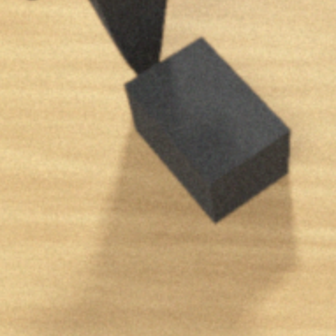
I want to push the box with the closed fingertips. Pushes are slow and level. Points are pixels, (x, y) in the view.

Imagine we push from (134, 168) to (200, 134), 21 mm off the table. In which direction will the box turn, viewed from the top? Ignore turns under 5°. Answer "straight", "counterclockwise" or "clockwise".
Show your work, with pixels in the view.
In the view, it goes mostly right.
The center of mass is at (208, 129).
The push's line passes through the center of mass.
Pushing right, through the center of mass, slides it with almost no turn.
Answer: straight
